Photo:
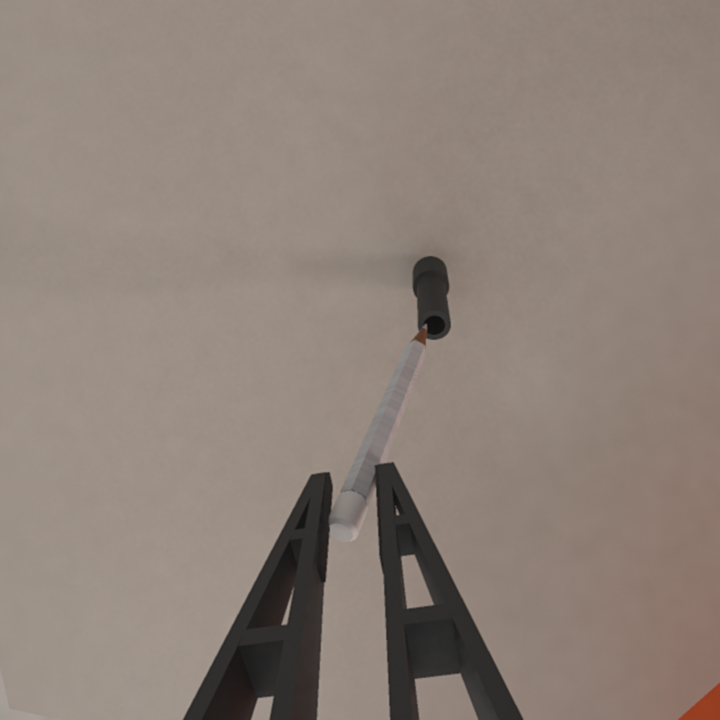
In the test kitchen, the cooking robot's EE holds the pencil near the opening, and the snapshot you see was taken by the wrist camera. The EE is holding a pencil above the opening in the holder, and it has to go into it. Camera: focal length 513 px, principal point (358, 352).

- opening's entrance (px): (434, 325)
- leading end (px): (426, 324)
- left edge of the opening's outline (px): (423, 326)
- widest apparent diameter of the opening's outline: 22 px
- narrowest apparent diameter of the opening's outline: 19 px
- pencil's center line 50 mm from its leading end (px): (397, 393)
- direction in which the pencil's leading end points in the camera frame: [0.30, -0.52, 0.80]
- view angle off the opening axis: 27°
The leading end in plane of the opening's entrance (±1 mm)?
yes
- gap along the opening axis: 0.6 mm
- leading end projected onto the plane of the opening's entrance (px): (426, 324)
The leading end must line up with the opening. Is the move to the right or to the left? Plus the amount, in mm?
right, 3.4 mm
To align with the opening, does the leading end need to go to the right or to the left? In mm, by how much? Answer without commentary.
right, 3.4 mm
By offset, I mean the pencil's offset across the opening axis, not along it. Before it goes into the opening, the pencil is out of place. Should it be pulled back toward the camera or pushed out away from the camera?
Pushed out
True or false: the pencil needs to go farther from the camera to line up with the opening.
True
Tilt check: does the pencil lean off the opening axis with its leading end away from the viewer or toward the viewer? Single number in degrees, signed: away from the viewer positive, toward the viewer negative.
-1
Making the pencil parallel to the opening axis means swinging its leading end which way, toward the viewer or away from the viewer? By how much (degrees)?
away, 1°
